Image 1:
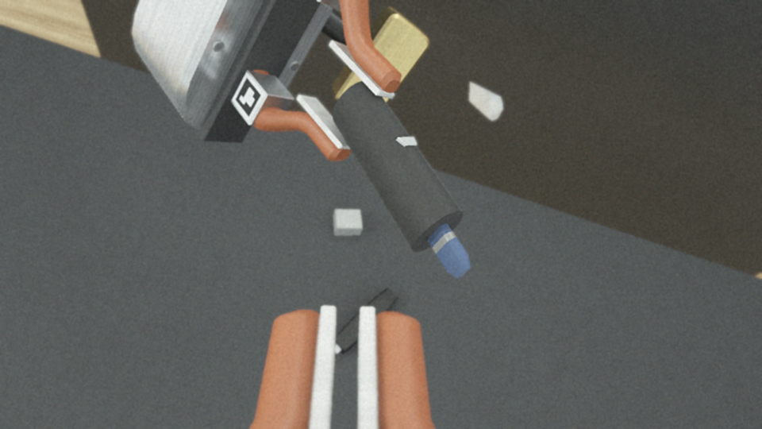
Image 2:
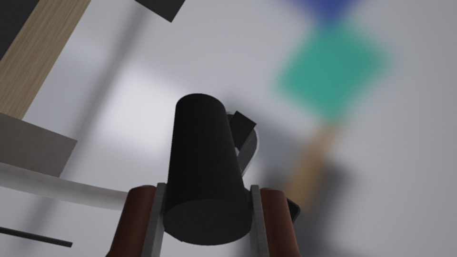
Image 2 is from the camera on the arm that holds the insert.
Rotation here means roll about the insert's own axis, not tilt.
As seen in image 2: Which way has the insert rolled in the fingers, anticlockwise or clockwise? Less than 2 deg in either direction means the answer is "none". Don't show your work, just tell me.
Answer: Clockwise

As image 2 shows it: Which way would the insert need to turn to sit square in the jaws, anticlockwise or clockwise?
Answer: Anticlockwise

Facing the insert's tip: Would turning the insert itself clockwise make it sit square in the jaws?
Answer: Yes
